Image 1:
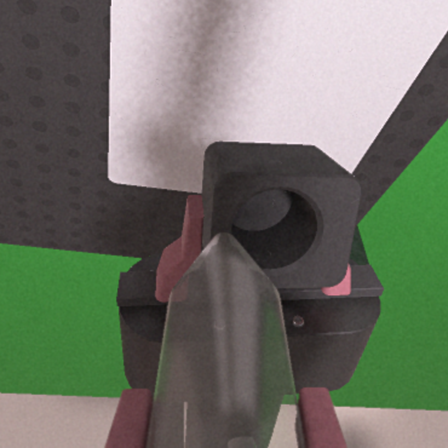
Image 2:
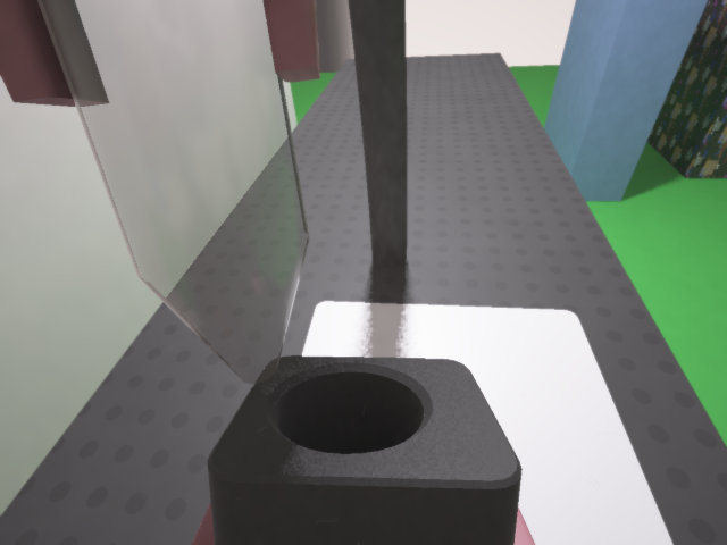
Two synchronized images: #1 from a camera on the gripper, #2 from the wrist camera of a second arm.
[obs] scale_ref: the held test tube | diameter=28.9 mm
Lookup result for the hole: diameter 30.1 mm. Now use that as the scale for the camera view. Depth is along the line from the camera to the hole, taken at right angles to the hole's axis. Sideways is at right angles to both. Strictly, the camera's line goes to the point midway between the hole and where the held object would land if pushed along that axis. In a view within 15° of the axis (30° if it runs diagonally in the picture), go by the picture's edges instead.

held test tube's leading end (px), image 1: [224, 241]
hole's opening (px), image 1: [275, 232]
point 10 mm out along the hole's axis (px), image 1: [284, 248]
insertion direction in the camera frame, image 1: [-0.13, -0.30, 0.94]
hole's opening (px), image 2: [349, 398]
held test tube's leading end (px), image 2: [259, 372]
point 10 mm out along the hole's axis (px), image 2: [349, 353]
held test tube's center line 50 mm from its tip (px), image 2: [189, 102]
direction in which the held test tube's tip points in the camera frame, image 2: [0.11, 0.92, 0.37]
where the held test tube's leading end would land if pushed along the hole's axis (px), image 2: [260, 397]
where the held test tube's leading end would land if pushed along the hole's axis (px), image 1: [221, 233]
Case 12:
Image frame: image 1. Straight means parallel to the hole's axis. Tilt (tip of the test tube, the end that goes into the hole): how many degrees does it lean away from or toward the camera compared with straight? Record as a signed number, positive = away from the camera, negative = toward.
-6°
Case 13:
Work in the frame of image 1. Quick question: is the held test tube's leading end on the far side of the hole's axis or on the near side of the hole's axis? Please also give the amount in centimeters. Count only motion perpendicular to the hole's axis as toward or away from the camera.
near side, 0.75 cm
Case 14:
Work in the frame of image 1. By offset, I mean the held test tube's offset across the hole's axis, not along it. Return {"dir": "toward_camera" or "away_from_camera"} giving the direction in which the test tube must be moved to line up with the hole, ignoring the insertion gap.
{"dir": "away_from_camera"}
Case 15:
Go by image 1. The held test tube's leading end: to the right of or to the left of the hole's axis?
left
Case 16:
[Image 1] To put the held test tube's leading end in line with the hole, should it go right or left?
right
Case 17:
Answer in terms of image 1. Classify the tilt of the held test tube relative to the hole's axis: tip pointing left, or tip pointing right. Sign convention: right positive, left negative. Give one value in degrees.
10
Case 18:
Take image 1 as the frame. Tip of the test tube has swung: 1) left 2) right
2
